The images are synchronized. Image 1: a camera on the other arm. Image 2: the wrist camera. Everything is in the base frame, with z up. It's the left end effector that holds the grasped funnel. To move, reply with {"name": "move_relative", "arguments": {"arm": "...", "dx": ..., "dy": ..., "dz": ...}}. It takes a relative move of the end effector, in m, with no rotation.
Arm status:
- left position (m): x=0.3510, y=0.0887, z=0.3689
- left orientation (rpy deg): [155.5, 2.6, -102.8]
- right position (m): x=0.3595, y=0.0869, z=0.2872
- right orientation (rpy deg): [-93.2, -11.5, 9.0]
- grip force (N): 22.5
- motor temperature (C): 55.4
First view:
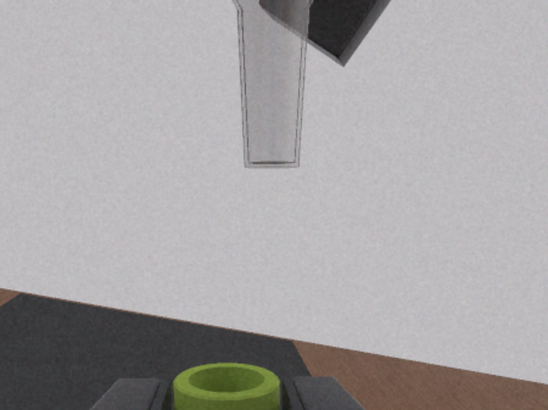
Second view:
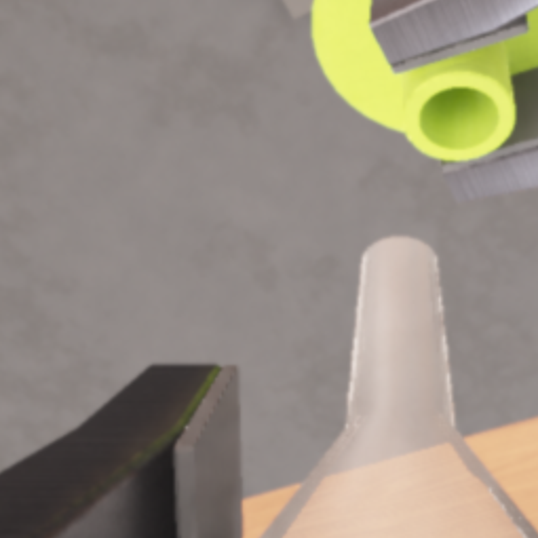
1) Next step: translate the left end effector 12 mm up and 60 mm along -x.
{"name": "move_relative", "arguments": {"arm": "left", "dx": -0.0600, "dy": 0.0000, "dz": 0.0120}}
